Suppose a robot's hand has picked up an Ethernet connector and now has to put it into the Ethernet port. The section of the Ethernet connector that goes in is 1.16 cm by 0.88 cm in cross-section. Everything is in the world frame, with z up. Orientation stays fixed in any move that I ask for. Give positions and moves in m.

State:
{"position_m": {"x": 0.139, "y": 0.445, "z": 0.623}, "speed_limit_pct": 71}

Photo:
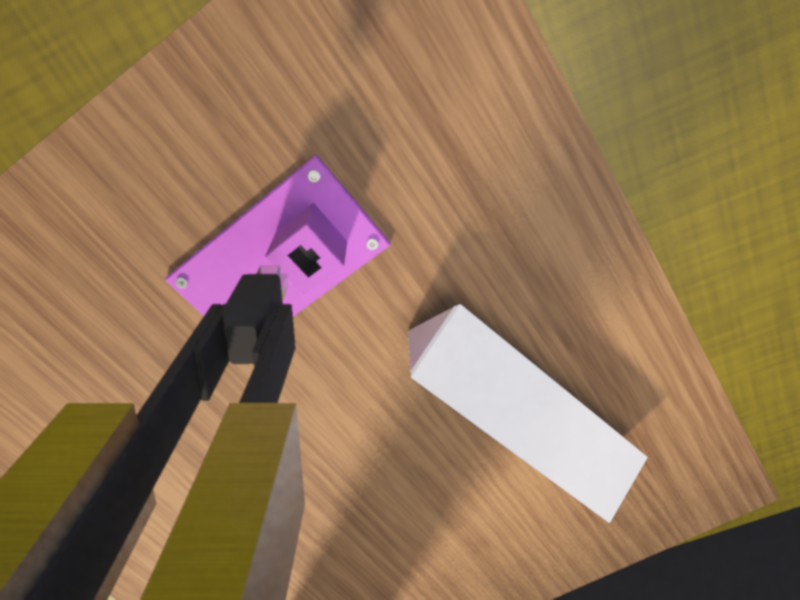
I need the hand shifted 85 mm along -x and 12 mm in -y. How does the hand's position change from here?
{"x": -0.085, "y": -0.012, "z": 0.000}
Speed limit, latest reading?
71%
